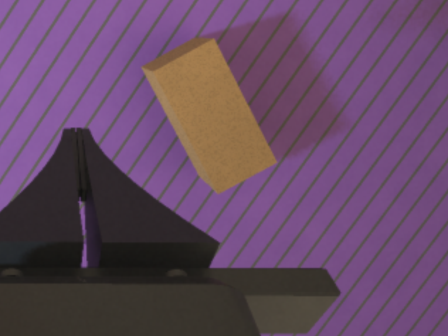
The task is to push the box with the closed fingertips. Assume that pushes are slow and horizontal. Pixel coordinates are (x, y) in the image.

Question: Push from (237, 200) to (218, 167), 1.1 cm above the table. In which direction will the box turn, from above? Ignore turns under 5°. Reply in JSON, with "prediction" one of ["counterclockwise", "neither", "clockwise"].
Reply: {"prediction": "neither"}
